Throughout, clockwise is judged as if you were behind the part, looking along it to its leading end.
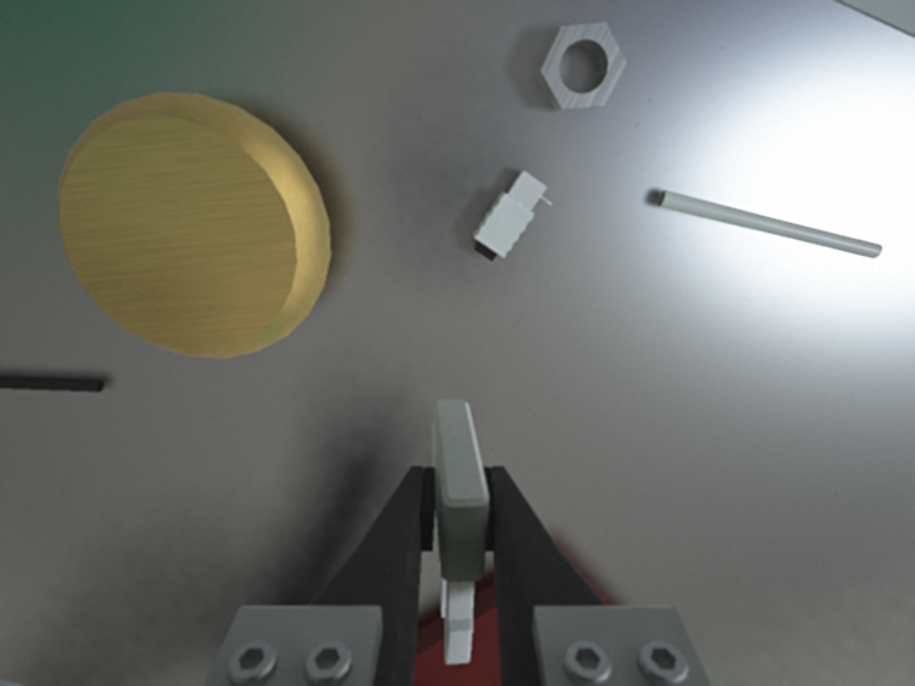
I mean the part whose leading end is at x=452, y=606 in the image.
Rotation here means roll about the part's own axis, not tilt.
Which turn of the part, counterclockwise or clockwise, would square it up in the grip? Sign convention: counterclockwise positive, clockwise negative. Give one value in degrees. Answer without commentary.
-5

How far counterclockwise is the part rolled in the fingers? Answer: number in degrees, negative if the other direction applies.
5
